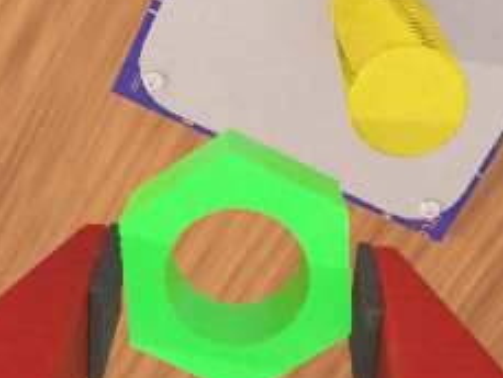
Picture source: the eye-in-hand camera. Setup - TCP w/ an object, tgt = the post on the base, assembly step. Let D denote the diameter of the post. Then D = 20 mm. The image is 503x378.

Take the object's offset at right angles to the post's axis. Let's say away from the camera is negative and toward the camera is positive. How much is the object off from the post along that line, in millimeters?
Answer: -14.8 mm
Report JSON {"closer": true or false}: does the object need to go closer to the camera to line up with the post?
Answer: {"closer": true}
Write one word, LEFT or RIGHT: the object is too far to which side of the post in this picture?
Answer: LEFT
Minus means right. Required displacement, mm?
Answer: -29.3 mm
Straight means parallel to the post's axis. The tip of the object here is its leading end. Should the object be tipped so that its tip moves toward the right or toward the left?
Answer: Its tip should move toward the right.
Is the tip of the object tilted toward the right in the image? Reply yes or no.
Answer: no
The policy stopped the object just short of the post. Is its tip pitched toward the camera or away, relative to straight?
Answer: Its tip is pitched away from the camera.
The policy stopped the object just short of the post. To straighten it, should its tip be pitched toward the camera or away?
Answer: Its tip should be pitched toward the camera.
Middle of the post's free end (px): (408, 103)
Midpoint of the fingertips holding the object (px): (237, 276)
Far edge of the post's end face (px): (412, 155)
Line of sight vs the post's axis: 20°
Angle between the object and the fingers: 9°
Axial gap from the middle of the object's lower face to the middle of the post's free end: 14.7 mm
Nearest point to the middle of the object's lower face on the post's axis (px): (419, 135)
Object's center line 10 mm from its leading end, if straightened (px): (235, 272)
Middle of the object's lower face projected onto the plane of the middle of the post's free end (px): (241, 204)
